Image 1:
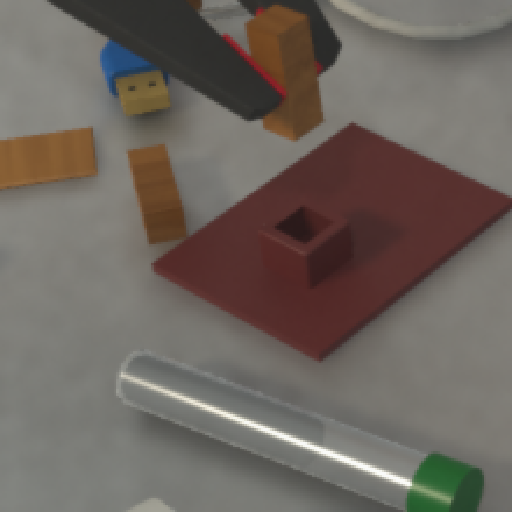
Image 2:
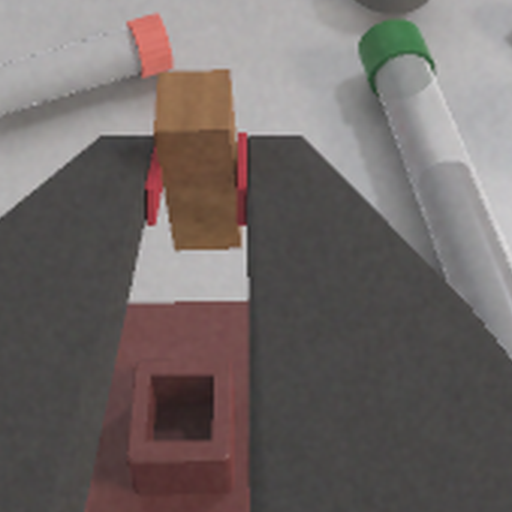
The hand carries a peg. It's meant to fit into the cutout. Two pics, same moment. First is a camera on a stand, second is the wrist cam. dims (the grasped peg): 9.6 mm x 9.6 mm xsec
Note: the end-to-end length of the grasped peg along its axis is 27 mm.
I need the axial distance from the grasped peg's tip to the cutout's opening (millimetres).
36.5

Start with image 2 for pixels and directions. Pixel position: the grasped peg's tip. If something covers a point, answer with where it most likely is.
[208, 219]

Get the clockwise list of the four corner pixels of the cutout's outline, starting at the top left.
[150, 375], [214, 374], [212, 440], [145, 441]

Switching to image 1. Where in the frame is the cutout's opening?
[303, 224]

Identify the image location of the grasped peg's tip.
[294, 125]

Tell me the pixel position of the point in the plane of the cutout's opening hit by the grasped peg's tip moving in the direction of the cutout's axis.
[309, 251]

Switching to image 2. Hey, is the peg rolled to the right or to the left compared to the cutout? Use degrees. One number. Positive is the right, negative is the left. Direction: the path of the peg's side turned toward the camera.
0

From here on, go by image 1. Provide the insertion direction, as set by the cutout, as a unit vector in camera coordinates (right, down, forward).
[0.00, 0.76, 0.65]

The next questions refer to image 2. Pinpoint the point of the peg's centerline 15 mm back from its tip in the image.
[200, 156]

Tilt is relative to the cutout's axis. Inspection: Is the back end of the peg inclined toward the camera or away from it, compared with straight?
The back end is inclined 4° toward the camera.

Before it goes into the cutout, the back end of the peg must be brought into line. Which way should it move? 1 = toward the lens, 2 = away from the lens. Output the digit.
2

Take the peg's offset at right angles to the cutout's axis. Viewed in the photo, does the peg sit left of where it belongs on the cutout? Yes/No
No

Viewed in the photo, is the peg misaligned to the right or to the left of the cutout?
Right

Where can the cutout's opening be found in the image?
[180, 407]

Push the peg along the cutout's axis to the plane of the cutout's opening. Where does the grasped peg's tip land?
[223, 358]

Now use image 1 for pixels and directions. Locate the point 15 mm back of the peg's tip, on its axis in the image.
[284, 67]

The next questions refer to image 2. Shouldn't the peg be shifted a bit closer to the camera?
Yes

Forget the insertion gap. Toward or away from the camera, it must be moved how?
Toward the camera

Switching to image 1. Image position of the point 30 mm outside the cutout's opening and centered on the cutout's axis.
[291, 122]

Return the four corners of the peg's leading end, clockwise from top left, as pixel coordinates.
[263, 128], [293, 108], [324, 121], [295, 141]

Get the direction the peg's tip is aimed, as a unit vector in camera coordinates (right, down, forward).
[0.05, 0.79, 0.61]
